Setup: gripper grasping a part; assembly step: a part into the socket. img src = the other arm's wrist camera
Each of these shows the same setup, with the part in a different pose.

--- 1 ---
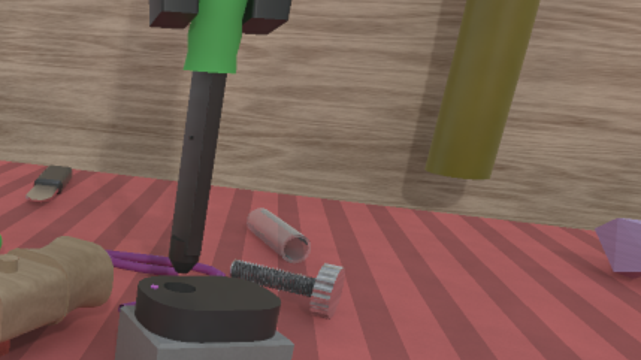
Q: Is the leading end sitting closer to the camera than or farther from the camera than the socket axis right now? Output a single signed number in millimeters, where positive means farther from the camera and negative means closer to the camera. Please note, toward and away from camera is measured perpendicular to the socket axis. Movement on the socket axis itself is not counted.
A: 0.0

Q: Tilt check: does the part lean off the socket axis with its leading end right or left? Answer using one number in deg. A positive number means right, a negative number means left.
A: 0
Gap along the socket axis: 4.3 mm

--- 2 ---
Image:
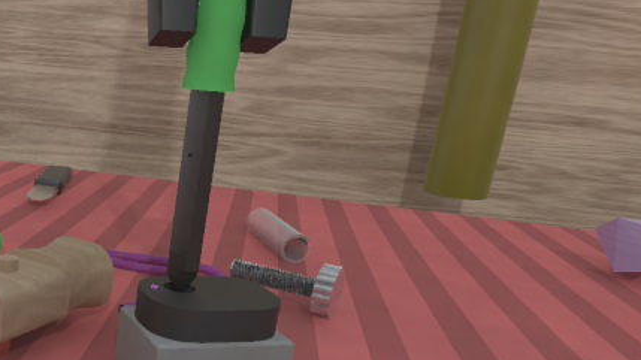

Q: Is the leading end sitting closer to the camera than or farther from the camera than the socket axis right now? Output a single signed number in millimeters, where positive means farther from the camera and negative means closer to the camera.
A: -0.3

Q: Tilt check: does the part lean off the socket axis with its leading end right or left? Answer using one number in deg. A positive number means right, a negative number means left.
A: 0
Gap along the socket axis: 0.2 mm

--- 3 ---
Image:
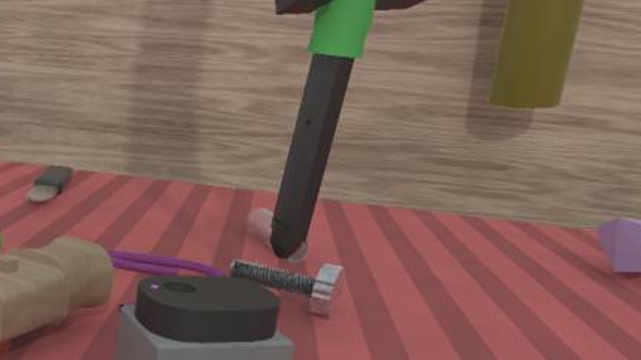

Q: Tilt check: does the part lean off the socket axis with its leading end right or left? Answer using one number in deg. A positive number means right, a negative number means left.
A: -3
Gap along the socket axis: 10.3 mm

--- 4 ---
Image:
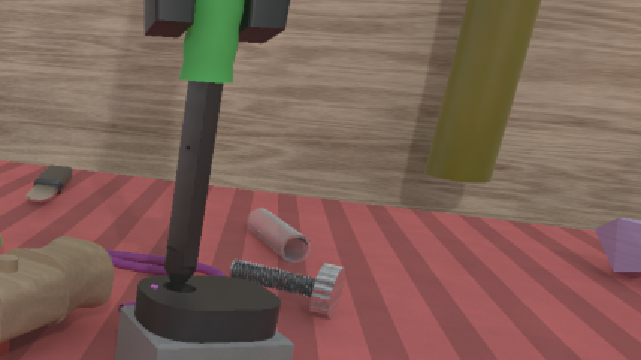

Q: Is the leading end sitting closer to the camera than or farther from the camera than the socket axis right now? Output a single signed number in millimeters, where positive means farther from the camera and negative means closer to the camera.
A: -3.5

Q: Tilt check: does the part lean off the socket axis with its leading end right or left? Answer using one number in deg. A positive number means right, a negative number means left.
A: 0
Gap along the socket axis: 2.2 mm

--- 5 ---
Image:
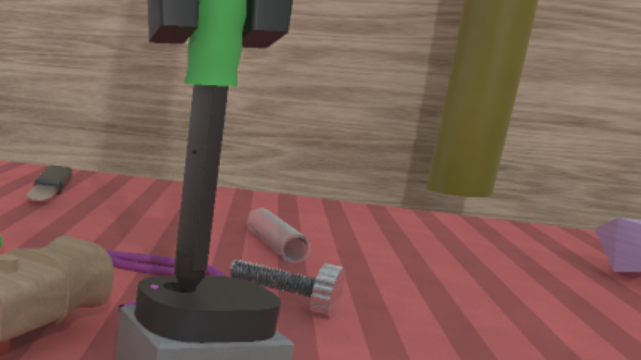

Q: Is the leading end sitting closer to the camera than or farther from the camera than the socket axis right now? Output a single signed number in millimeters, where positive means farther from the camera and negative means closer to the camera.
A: -3.7

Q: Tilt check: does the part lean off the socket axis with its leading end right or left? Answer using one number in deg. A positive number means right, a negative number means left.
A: 2
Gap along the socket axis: 1.3 mm

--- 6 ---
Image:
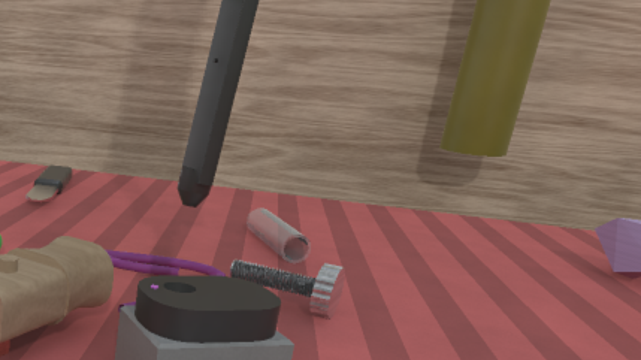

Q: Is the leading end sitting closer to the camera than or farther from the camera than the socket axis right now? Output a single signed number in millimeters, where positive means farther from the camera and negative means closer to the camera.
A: -4.4

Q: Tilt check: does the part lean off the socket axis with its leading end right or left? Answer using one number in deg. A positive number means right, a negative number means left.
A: -6
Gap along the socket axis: 23.1 mm

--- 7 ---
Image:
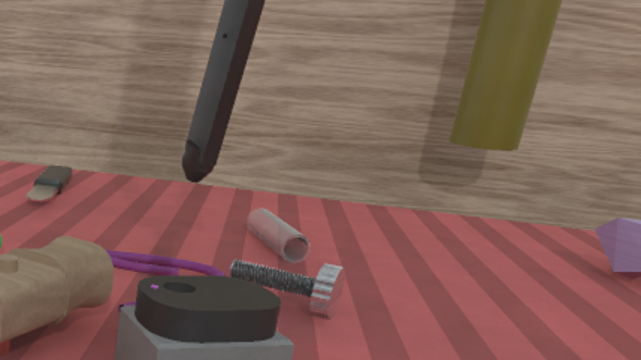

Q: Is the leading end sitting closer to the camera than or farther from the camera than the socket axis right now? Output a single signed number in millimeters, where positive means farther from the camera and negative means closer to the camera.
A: -2.0

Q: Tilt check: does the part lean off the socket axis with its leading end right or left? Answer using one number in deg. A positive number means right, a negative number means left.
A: -8
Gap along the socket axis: 29.3 mm

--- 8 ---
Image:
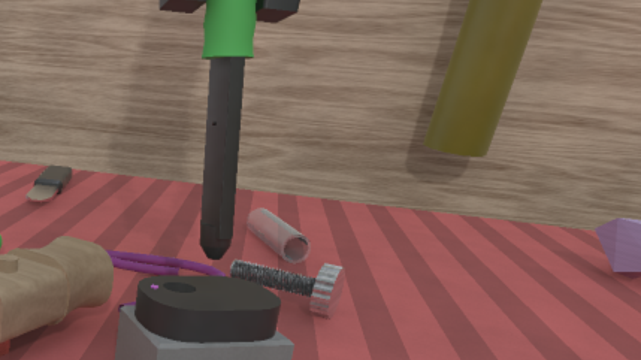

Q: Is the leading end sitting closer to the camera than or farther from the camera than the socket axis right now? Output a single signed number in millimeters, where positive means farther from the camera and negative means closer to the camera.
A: 3.9

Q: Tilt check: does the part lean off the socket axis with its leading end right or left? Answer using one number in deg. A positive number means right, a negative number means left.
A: 5
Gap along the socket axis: 8.1 mm
